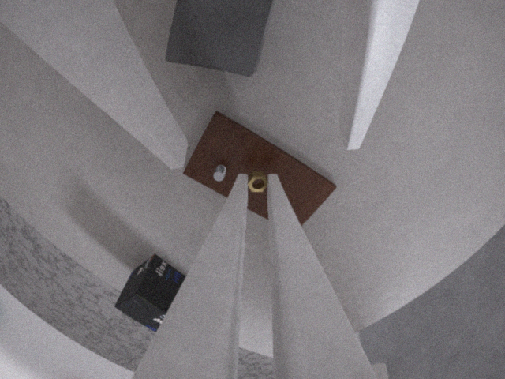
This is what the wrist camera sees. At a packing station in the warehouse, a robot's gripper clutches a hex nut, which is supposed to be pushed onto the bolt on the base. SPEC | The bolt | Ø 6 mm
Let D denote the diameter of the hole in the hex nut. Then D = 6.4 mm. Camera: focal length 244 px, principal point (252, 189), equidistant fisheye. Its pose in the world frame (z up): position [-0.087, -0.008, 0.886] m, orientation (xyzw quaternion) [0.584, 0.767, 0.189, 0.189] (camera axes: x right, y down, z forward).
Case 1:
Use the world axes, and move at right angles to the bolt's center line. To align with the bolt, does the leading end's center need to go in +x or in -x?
+x
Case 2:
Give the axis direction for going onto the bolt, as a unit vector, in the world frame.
[0.00, 0.00, -1.00]
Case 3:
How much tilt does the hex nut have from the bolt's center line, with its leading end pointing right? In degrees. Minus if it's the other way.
-14
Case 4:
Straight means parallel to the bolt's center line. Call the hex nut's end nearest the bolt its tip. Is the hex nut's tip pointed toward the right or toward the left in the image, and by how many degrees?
Toward the left, 14°
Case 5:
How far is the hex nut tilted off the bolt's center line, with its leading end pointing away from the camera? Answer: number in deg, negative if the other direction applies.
-2
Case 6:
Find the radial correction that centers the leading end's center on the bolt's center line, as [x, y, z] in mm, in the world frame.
[5.9, -19.9, 0.0]
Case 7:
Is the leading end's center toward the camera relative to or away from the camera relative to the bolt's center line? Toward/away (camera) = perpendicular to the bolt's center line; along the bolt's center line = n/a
Toward
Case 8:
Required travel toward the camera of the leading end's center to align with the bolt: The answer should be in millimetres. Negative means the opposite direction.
-6.0
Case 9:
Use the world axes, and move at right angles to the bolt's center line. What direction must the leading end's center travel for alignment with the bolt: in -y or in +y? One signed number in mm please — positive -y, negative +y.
19.9
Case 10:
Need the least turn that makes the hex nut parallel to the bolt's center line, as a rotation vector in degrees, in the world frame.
[14, -2, 0]
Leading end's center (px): (256, 178)
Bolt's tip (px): (218, 176)
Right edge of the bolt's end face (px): (223, 178)
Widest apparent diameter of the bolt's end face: 11 px
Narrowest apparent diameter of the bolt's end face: 9 px
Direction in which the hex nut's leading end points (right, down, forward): [-0.16, -0.59, 0.79]
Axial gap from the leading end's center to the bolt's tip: 2.5 mm
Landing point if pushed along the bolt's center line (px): (256, 176)
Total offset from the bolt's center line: 20.8 mm
